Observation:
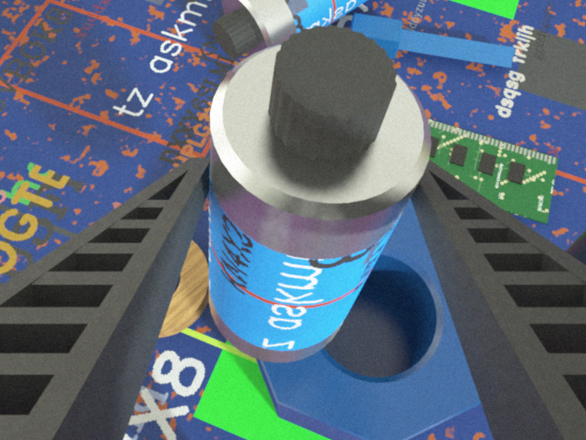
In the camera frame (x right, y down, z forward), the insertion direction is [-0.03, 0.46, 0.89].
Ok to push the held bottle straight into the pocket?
Not yet. Swing the held bottle's top 6° left and 6° toward the bottom of the picture, pivoting on its leading end. Shift the held bottle 33 mm right and 3 mm toward the top of the picture. Then guide it straight in.
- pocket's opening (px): (375, 311)
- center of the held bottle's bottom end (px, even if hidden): (278, 295)
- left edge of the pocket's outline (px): (313, 310)
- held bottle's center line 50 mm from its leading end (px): (299, 211)
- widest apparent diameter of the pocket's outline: 128 px
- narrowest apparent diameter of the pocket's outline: 120 px
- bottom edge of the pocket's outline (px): (379, 376)
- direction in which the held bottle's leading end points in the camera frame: [-0.14, 0.55, 0.83]
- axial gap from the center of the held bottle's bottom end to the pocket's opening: 31 mm
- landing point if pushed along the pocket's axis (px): (279, 320)
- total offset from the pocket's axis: 33 mm
